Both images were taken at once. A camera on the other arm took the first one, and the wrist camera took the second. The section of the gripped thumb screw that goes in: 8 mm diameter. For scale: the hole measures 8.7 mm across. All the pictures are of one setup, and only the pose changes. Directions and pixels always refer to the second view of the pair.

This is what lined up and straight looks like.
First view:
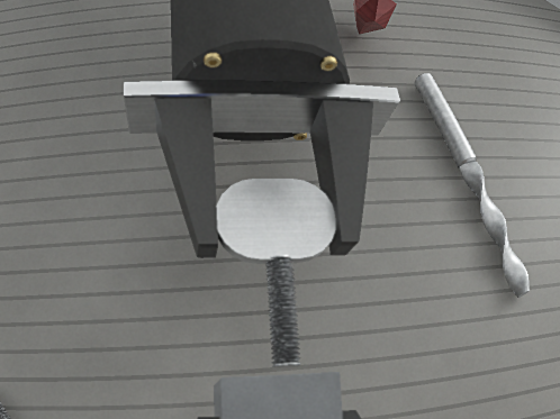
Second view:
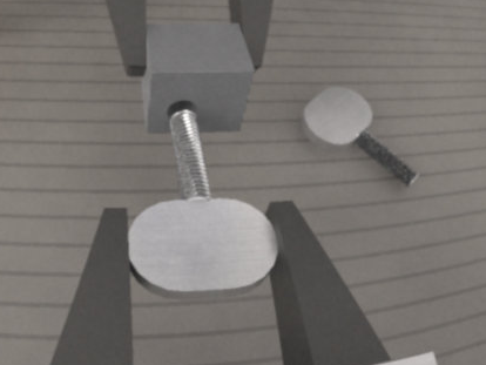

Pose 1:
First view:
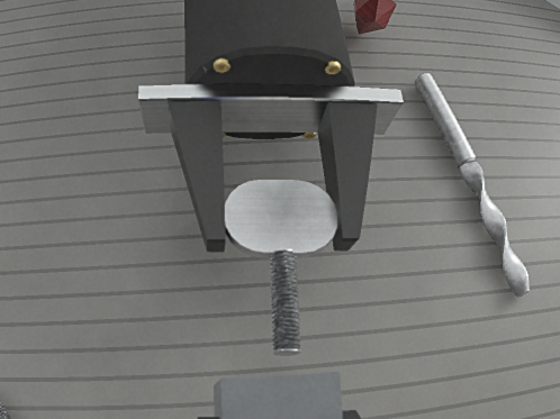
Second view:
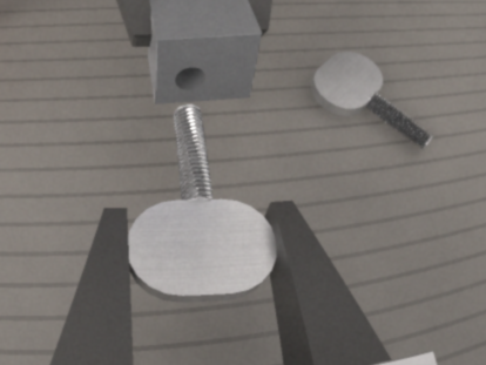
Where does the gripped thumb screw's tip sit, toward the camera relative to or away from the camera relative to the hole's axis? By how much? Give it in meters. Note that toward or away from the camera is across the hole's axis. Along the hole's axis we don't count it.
away, 0.0052 m

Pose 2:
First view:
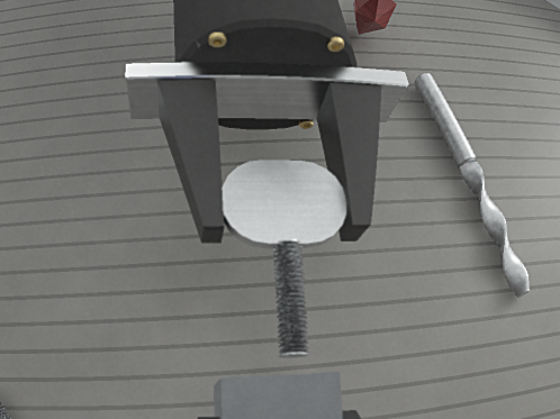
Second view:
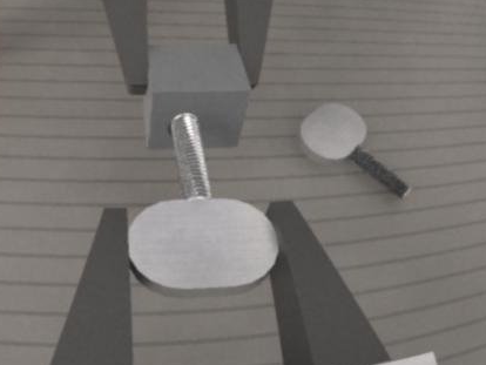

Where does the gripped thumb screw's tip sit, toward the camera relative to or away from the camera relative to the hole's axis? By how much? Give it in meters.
toward, 0.0072 m

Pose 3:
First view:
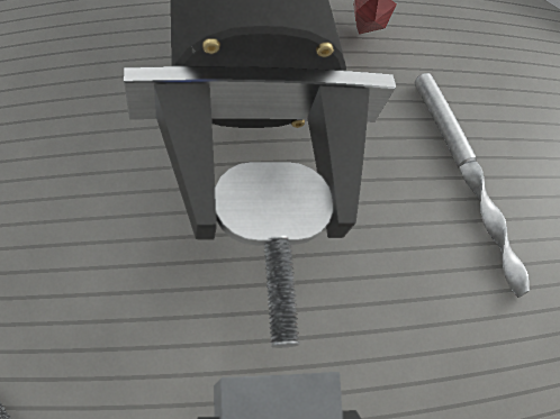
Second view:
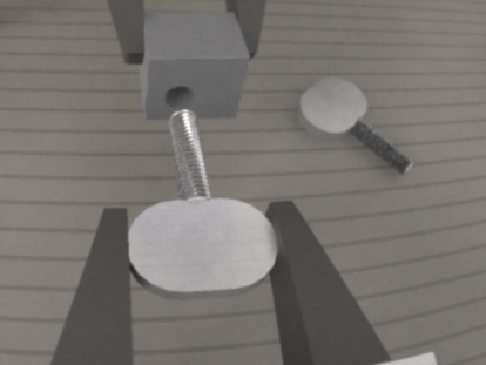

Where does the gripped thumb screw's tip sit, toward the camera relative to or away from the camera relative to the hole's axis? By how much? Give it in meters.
0.0000 m

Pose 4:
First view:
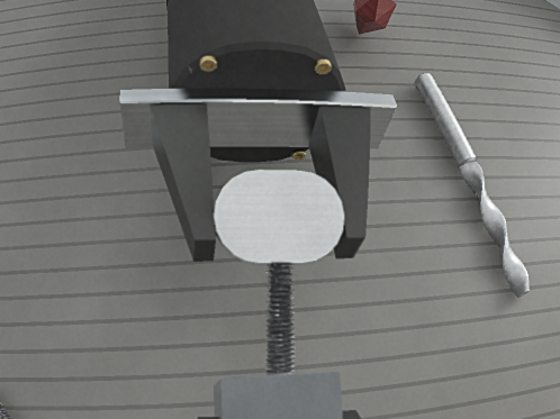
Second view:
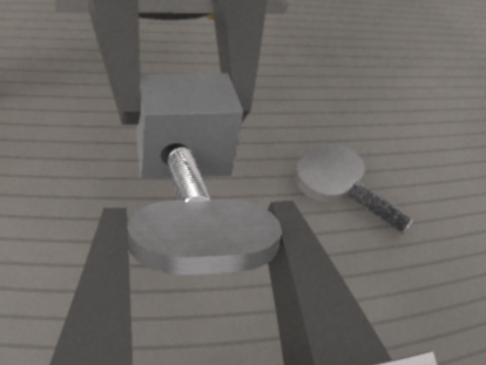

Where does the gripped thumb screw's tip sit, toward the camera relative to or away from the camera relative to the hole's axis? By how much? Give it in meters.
away, 0.0010 m
